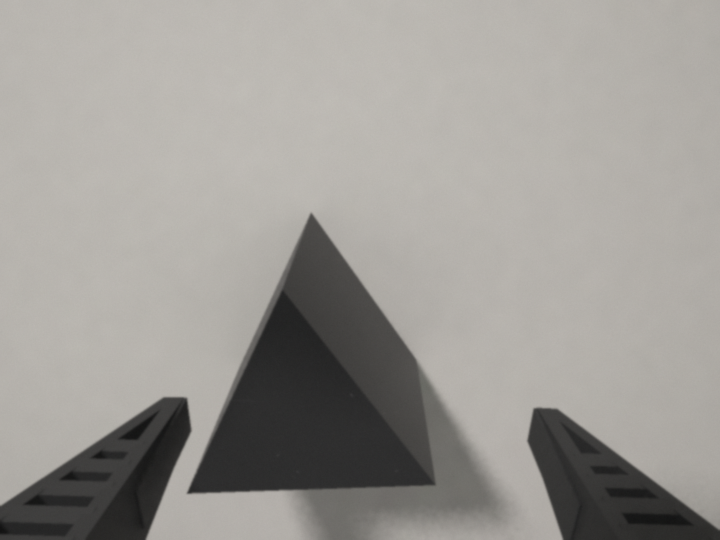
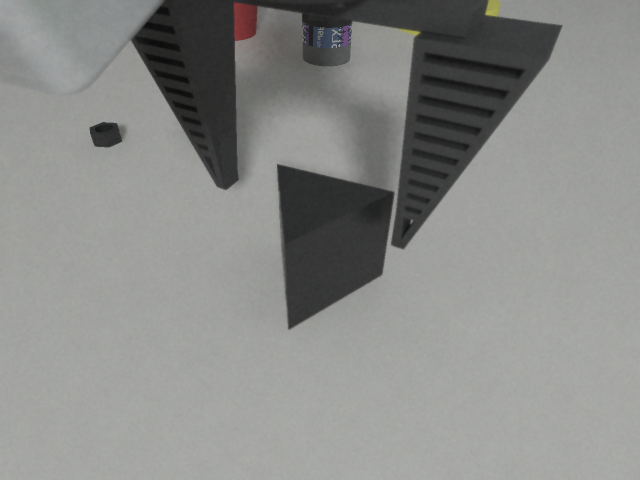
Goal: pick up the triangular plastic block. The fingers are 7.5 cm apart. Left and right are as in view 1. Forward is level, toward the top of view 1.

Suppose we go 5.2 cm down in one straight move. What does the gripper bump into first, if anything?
The table
